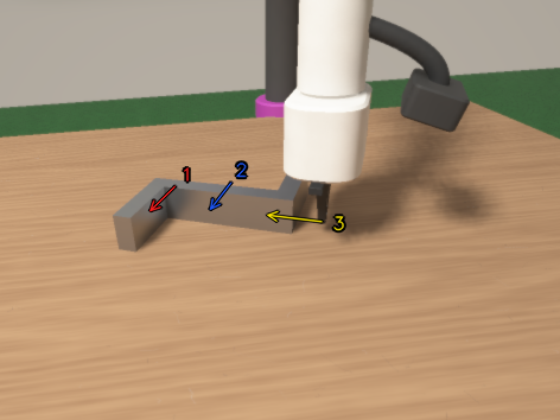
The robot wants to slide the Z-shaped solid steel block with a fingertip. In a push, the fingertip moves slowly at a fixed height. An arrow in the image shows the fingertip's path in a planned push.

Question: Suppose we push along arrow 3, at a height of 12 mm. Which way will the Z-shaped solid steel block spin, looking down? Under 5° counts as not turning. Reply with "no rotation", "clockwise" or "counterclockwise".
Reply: no rotation
